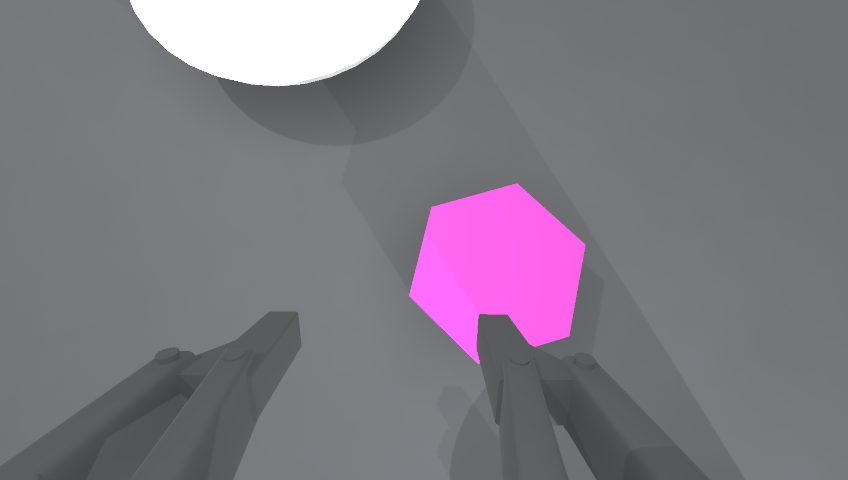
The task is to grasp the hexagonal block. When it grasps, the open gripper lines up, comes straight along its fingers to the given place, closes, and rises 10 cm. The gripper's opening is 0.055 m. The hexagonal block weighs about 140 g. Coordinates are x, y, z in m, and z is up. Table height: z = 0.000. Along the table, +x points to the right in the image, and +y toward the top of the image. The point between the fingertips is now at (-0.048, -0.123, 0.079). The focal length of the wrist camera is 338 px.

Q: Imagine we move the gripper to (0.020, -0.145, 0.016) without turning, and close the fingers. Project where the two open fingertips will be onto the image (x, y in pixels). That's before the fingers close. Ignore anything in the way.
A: (485, 361) and (597, 362)

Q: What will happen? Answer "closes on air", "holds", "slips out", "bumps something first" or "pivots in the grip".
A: bumps something first

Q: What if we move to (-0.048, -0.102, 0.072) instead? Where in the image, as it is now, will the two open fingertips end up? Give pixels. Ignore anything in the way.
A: (311, 265) and (472, 268)

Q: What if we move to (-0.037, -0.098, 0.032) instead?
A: (363, 263) and (483, 265)

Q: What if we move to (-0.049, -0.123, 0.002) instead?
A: (350, 313) and (452, 314)

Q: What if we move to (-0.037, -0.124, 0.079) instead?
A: (336, 335) and (514, 337)
